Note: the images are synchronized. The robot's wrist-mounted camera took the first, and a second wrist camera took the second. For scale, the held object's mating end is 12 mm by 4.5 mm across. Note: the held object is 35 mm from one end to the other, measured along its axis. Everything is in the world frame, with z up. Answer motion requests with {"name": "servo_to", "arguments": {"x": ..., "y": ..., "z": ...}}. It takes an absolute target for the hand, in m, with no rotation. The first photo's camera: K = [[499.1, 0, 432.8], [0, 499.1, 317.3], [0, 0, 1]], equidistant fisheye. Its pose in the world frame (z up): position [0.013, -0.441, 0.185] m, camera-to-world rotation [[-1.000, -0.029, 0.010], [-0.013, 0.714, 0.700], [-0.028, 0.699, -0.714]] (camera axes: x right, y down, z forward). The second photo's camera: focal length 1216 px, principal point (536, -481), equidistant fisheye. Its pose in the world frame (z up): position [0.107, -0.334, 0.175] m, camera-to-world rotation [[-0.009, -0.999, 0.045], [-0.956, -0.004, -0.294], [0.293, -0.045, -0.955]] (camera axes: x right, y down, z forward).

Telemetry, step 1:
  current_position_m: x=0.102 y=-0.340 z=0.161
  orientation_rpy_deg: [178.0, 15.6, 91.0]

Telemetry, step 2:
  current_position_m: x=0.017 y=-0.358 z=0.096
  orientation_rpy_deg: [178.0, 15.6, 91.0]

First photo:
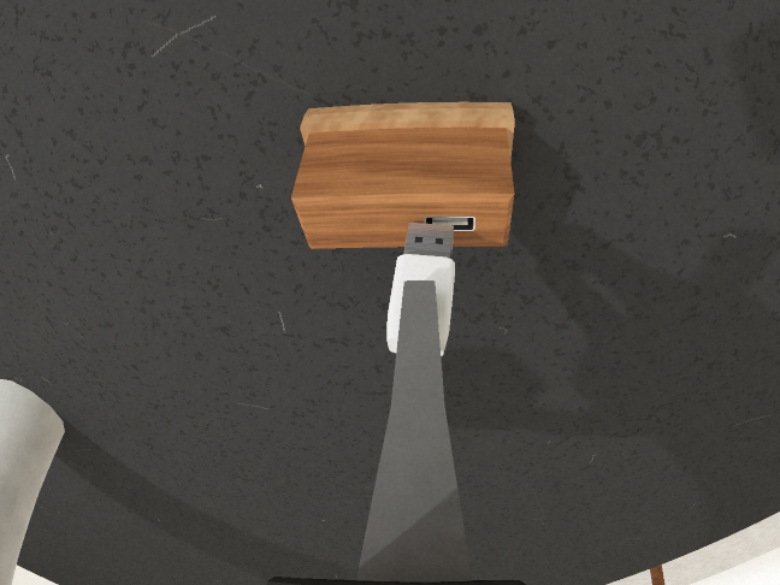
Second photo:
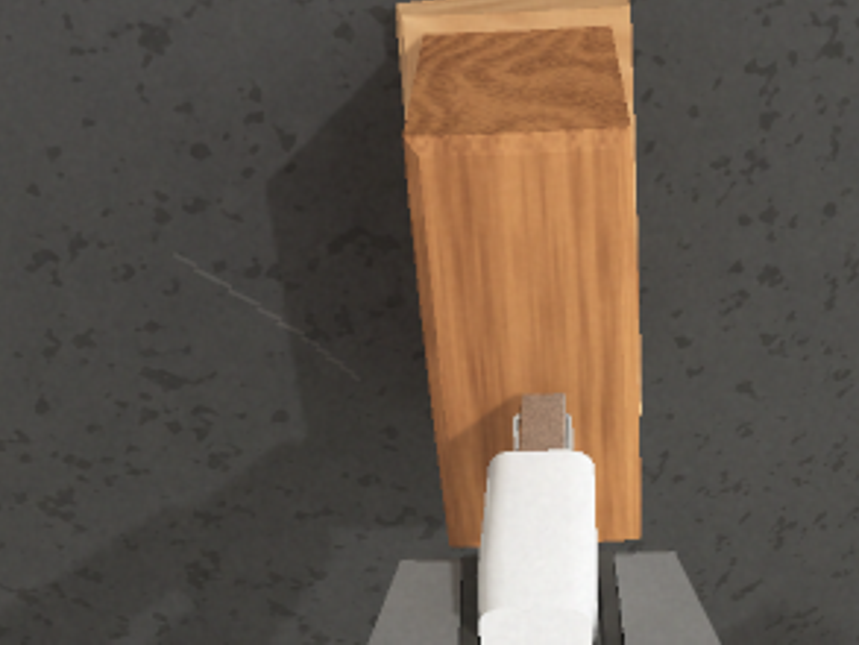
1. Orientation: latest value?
[178.0, 15.6, 91.0]
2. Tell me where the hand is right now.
x=0.017 y=-0.358 z=0.096
